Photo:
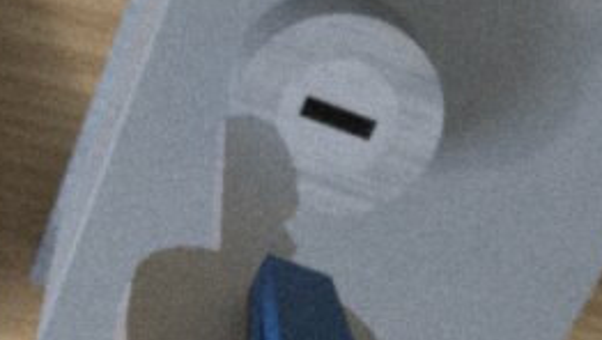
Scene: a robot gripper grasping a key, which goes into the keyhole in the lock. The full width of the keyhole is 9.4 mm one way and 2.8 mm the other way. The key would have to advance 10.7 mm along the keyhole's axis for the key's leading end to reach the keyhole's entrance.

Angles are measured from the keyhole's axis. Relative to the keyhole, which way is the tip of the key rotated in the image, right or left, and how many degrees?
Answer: Right, 5 degrees
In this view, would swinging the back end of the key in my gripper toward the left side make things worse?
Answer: Yes
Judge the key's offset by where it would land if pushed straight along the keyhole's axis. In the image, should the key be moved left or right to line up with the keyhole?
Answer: Right
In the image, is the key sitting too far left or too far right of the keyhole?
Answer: Left
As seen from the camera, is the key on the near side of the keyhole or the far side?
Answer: near
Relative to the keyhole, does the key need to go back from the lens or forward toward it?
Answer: Back from the lens, 5.1 mm.
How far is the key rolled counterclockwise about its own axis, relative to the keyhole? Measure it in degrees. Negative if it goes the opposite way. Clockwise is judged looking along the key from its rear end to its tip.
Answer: -2
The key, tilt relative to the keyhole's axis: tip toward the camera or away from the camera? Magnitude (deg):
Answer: toward, 8°
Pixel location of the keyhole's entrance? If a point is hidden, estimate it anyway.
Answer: x=338, y=118
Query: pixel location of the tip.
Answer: x=258, y=126
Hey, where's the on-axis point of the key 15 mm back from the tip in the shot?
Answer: x=258, y=197
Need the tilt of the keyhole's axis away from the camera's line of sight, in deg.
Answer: 21°
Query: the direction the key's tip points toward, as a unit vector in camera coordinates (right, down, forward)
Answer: [-0.02, -0.57, 0.82]
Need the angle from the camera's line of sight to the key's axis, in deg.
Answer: 29°
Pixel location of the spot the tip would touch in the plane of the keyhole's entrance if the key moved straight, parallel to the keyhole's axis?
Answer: x=254, y=95
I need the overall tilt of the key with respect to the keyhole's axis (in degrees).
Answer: 9°
